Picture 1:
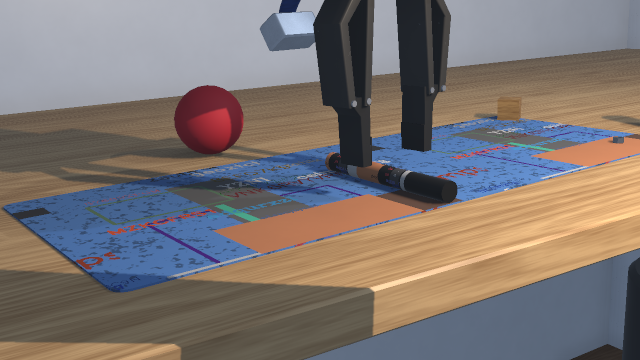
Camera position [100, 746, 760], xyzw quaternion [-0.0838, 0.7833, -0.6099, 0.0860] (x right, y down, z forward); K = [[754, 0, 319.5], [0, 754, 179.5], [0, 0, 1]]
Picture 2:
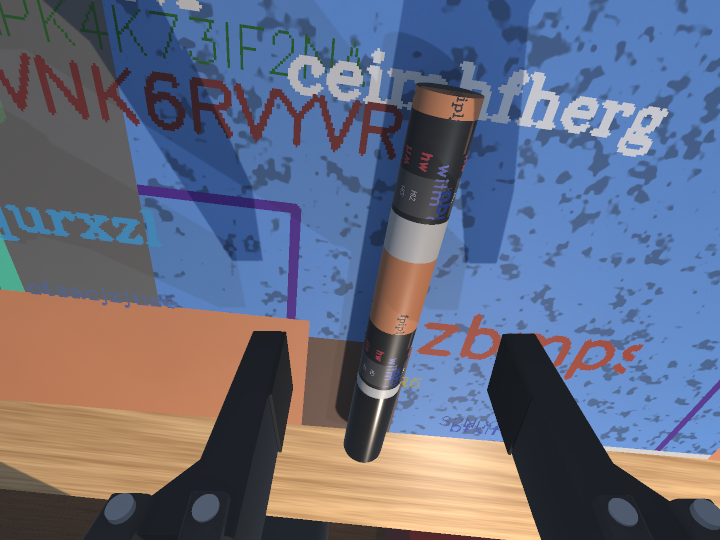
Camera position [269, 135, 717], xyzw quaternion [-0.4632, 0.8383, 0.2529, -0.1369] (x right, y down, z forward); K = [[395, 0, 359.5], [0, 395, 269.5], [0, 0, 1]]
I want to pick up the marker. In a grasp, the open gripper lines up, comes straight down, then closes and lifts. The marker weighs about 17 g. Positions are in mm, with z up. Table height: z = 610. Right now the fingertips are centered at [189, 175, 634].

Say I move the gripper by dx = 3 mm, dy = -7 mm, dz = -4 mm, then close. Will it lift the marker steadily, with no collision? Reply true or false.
false

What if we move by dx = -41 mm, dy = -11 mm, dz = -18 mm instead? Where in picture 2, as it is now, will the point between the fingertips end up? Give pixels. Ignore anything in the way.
[469, 380]

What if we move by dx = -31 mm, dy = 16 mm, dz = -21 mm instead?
[392, 384]

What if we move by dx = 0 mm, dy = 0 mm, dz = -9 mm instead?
[390, 341]
